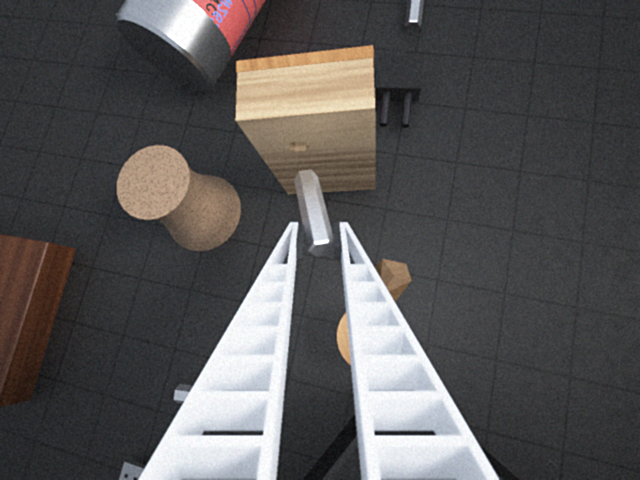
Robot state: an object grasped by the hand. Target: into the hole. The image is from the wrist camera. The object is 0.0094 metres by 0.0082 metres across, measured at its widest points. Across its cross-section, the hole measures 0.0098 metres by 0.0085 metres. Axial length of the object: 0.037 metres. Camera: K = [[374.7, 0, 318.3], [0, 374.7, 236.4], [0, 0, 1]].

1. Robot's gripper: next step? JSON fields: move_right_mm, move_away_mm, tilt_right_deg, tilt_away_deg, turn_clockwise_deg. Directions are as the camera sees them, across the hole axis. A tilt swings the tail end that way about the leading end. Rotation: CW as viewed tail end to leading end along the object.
{"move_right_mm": -2.8, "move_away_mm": 2.2, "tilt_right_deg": -8, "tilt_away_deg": 28, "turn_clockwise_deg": -9}
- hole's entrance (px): [298, 146]
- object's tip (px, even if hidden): [305, 177]
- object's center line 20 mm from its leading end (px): [313, 213]
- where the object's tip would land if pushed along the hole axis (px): [305, 144]
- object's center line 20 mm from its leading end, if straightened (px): [305, 226]
